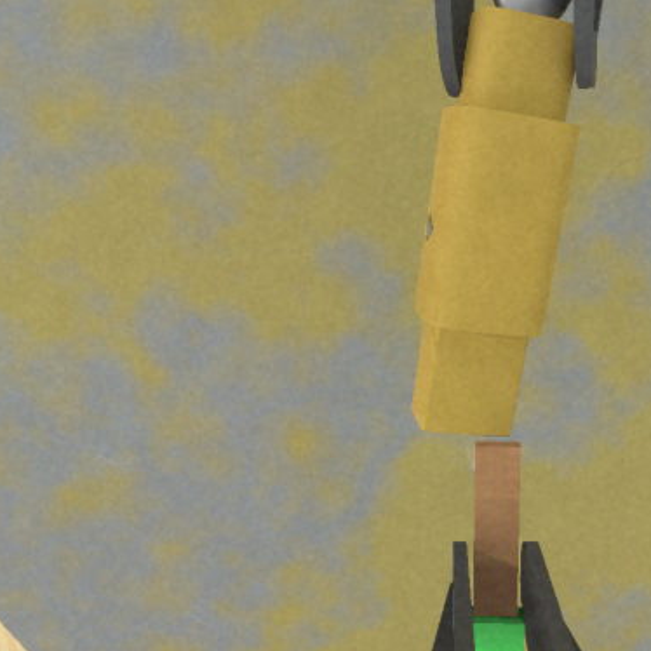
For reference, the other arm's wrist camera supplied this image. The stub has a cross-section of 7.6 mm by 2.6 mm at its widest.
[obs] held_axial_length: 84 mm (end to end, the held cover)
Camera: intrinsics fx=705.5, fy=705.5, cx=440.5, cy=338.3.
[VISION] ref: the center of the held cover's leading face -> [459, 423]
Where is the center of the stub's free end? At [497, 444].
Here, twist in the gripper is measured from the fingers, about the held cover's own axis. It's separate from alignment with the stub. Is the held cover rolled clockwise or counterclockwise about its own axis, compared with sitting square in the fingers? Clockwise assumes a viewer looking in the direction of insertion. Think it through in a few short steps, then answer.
Across its leading end, its midline runs from [415, 420] to [502, 425]
Square in the fingers, that would run from [416, 412] to [503, 433]
So it's rolled about 28° counterclockwise
=> counterclockwise
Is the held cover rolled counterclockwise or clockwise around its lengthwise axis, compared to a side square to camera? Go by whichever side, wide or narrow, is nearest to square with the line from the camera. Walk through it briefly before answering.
Across its leading end, its midline runs from [415, 420] to [502, 425]
Square to the camera, that would run from [415, 415] to [504, 430]
So it's rolled about 17° counterclockwise
=> counterclockwise
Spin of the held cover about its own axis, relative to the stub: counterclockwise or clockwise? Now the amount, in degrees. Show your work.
Across its leading end, its midline runs from [415, 420] to [502, 425]
Matched to the stub, that would run from [414, 416] to [504, 430]
So it's rolled about 14° counterclockwise
=> counterclockwise, 14°
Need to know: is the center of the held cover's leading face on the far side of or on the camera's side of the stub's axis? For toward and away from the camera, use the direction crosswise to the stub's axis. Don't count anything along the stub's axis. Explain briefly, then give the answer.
Leading end at [459, 423], stub at [497, 444]
Gap along the axis ≈ 1.5 mm
Pushed straight on, it lands at [459, 431]
Its miss has a component of 12.1 px away from the camera
Scale that way ≈ 1.91 px/mm
Offset = 12.1 / 1.91 = 6.3 mm
=> far side
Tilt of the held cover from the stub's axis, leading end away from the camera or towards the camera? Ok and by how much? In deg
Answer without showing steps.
away, 2°
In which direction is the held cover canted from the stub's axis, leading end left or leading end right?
left
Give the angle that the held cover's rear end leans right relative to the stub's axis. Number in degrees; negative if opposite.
9
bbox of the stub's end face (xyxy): [474, 441, 521, 447]
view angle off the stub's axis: 71°
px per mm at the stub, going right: 6.0
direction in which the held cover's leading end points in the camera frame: [-0.15, 0.96, 0.24]
